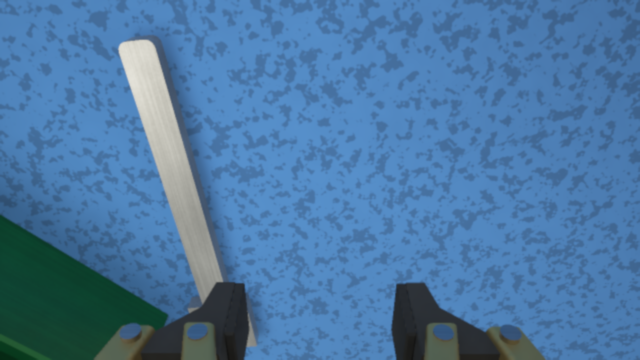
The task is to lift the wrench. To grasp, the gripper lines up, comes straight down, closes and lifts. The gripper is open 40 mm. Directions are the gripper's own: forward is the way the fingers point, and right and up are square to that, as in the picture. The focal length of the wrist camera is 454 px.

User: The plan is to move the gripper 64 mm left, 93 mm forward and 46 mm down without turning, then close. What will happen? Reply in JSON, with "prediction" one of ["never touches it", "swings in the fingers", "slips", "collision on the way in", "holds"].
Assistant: {"prediction": "holds"}

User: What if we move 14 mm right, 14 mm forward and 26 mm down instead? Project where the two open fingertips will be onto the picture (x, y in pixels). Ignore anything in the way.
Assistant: (303, 332) and (425, 332)

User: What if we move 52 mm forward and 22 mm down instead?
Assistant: (270, 249) and (370, 249)

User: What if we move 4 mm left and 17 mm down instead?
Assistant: (236, 348) and (373, 348)

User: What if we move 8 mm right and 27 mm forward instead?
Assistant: (284, 245) and (407, 245)
